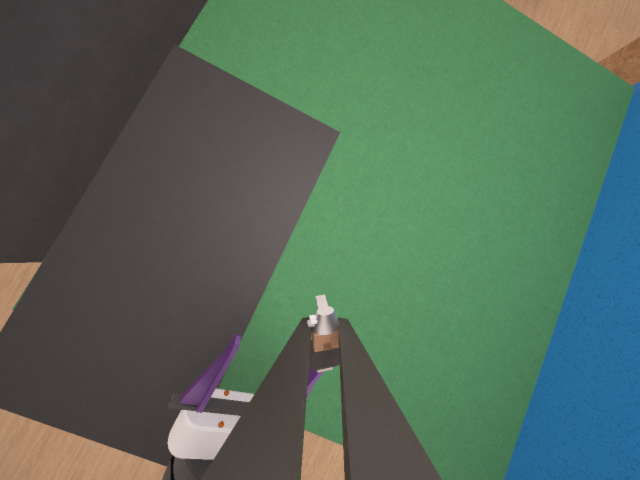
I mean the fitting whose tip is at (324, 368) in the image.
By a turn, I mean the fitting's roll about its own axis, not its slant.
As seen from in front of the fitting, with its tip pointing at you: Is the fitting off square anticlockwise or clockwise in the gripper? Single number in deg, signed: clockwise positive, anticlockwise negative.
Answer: 13
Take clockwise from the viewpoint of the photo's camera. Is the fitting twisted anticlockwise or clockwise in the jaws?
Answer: Anticlockwise
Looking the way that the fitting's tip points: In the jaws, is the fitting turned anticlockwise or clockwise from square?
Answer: Anticlockwise
